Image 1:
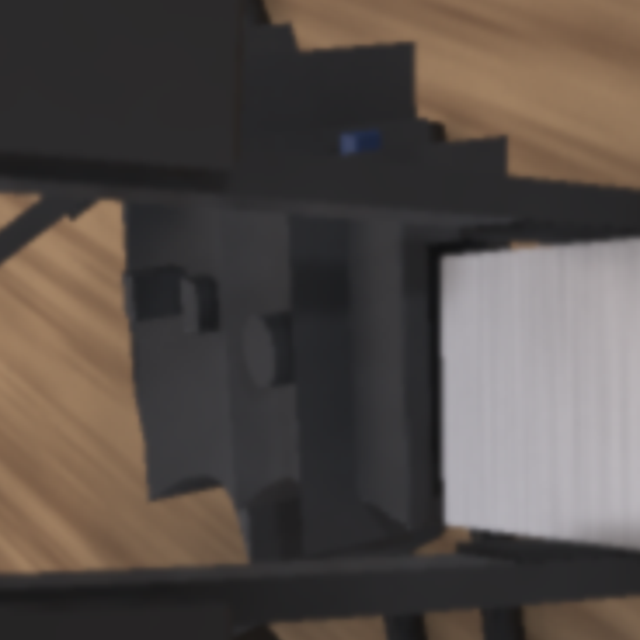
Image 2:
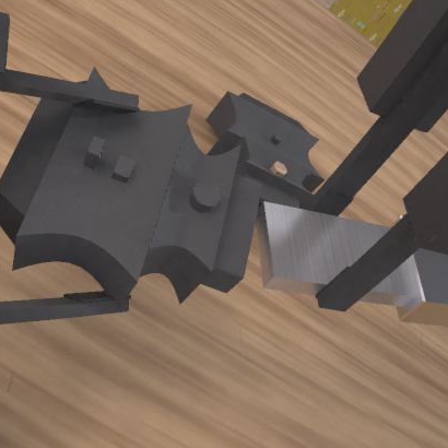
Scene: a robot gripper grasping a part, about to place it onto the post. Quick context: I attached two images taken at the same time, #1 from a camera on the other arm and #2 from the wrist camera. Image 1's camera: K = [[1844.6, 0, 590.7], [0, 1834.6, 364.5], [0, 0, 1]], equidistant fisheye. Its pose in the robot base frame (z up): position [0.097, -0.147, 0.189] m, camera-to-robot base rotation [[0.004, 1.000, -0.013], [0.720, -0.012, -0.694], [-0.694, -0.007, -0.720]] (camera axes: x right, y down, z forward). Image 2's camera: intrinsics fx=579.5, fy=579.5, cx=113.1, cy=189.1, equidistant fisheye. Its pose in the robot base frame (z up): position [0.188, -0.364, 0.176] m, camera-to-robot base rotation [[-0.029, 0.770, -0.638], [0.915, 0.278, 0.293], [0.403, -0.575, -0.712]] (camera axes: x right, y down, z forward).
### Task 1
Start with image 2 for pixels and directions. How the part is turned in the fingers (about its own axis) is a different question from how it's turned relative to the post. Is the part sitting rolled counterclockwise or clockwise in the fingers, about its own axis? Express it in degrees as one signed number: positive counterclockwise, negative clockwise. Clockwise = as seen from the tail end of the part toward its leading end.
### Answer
+30
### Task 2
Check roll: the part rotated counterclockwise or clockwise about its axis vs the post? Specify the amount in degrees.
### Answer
9° clockwise
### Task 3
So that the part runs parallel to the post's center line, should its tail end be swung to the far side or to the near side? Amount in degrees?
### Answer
8° to the near side
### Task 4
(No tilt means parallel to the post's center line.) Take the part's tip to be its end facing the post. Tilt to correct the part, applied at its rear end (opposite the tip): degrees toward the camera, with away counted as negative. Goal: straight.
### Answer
8°
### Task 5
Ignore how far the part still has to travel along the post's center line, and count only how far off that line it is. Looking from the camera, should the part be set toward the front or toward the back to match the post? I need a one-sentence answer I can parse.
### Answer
It should be set toward the front.
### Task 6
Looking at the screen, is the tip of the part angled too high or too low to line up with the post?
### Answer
Too low
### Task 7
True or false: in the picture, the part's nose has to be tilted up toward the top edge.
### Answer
True
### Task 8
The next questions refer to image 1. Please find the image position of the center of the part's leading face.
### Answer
[459, 367]
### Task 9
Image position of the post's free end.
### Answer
[471, 390]
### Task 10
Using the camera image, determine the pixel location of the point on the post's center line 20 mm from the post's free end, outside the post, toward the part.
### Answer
[367, 388]
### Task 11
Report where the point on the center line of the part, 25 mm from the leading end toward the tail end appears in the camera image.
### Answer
[339, 316]
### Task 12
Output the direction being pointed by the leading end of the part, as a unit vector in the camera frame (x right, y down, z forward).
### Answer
[0.58, 0.22, -0.78]
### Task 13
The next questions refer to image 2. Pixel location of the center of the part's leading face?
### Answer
[245, 237]
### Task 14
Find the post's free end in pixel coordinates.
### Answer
[263, 243]
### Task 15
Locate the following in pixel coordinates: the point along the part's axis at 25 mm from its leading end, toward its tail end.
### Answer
[163, 206]
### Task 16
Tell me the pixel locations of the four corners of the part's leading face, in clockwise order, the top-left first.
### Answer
[263, 182], [244, 278], [226, 294], [246, 203]
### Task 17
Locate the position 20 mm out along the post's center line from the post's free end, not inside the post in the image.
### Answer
[197, 231]
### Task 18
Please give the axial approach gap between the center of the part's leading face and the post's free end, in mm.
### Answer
5
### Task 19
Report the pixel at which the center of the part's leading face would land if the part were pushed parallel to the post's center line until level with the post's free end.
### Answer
[260, 240]
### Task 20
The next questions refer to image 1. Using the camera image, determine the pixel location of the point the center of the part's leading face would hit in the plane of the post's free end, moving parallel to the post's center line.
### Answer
[486, 367]
